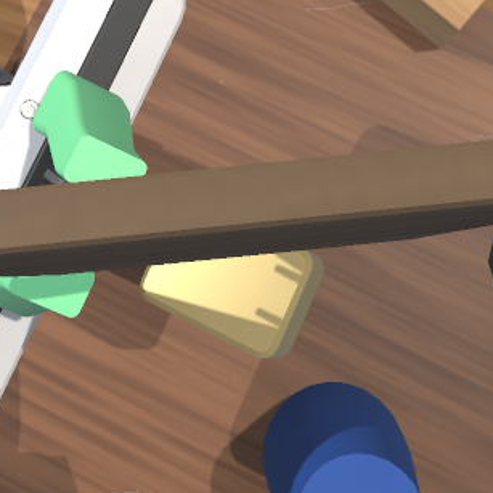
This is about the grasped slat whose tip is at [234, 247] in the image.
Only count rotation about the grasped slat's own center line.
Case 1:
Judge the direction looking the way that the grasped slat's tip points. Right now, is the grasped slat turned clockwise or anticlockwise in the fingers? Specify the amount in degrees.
anticlockwise, 6°
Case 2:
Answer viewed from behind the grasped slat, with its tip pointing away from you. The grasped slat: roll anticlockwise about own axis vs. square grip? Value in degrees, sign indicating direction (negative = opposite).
6
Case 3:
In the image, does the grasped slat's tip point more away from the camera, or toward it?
away
